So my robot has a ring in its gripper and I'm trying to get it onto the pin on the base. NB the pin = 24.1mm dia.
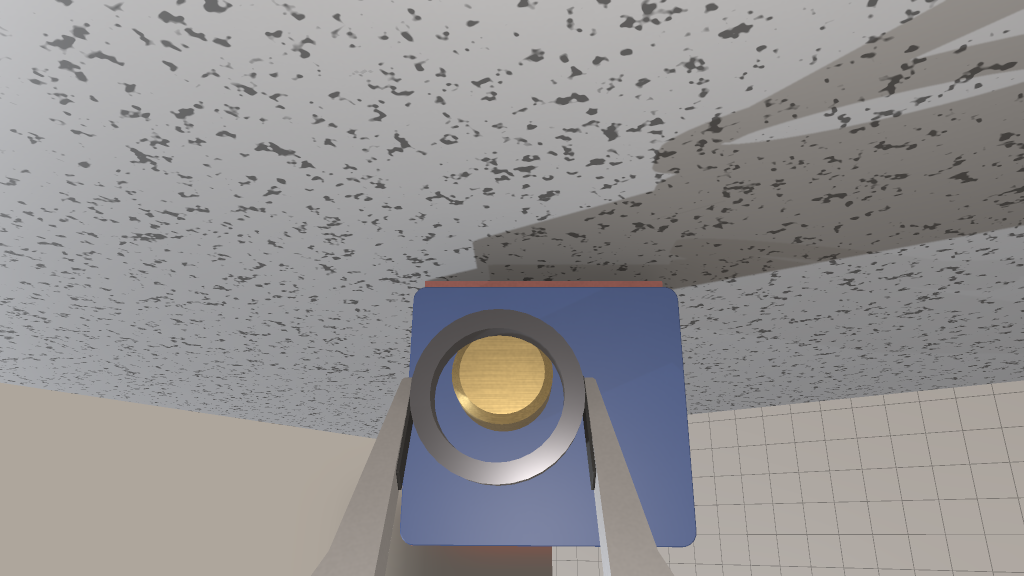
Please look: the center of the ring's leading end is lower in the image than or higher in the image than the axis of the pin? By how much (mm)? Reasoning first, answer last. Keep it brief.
Leading end at (499, 398), pin at (502, 371)
Gap along the axis ≈ 4.1 mm
Pushed straight on, it lands at (499, 401)
Its miss has a component of 30.5 px down in the image
Scale that way ≈ 4.25 px/mm
Offset = 30.5 / 4.25 = 7.2 mm
Answer: 7.2 mm lower
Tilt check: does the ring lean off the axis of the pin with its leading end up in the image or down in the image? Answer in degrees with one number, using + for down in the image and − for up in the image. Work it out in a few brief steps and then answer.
Leading end at (499, 398)
10 mm back along its center line: (496, 390)
If it were straight, that would be at (497, 389)
The difference has a component of 1.3 px down in the image
At about 4.67 px/mm, that's 1.3 / 4.67 = 0.3 mm
Its rear end leans asin(0.3 / 10) = 2° that way, so its leading end points up in the image
Answer: -2
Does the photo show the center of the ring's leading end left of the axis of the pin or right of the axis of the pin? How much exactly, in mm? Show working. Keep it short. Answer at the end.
Leading end at (499, 398), pin at (502, 371)
Gap along the axis ≈ 4.1 mm
Pushed straight on, it lands at (499, 401)
Its miss has a component of 2.2 px left
Scale that way ≈ 4.29 px/mm
Offset = 2.2 / 4.29 = 0.5 mm
Answer: 0.5 mm left
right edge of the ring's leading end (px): (583, 397)
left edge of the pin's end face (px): (459, 371)
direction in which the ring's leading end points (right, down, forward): [0.04, 0.32, 0.95]
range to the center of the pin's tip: 16.4 cm
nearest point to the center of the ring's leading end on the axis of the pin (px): (501, 367)
